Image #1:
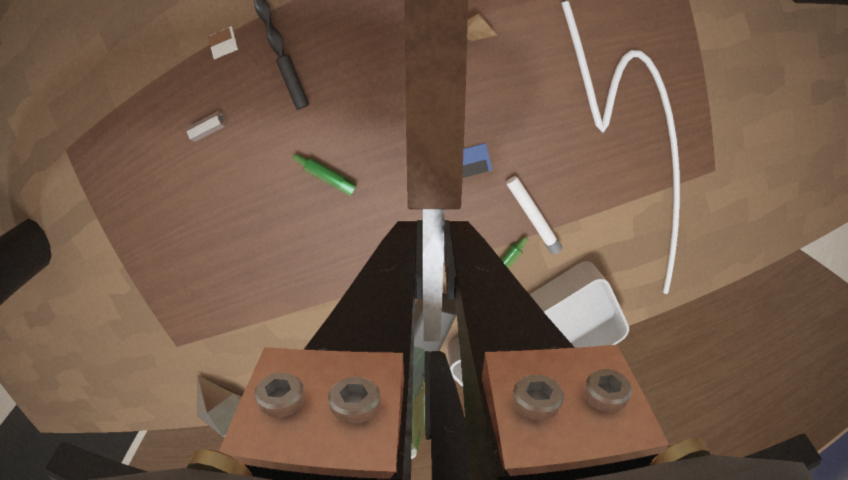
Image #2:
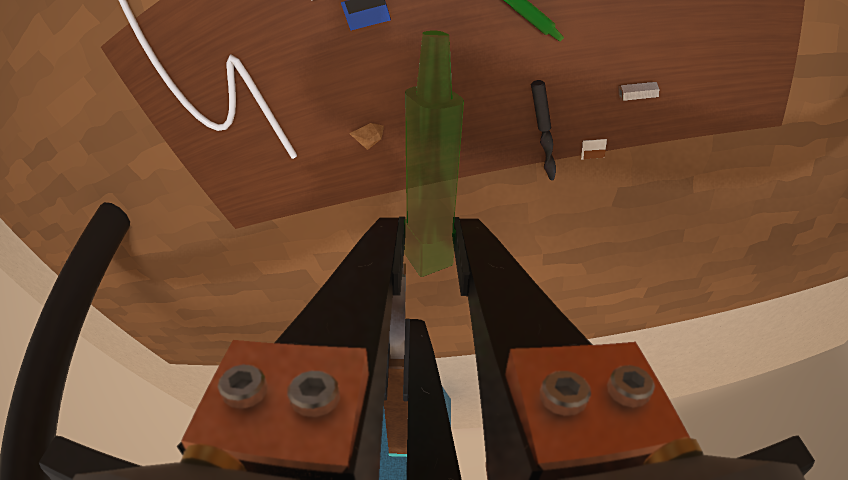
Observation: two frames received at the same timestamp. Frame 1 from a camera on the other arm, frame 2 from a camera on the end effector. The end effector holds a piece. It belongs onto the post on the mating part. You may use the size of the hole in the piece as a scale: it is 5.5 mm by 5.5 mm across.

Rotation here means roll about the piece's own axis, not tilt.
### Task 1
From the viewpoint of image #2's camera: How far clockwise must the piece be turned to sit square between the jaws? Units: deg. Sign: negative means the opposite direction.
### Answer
28
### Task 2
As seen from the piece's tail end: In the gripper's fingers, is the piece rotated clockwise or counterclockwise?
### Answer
counterclockwise
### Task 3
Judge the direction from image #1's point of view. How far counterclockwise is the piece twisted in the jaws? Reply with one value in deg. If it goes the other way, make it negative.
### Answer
-28
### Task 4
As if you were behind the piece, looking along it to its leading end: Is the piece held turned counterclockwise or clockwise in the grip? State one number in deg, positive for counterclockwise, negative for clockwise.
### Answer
28
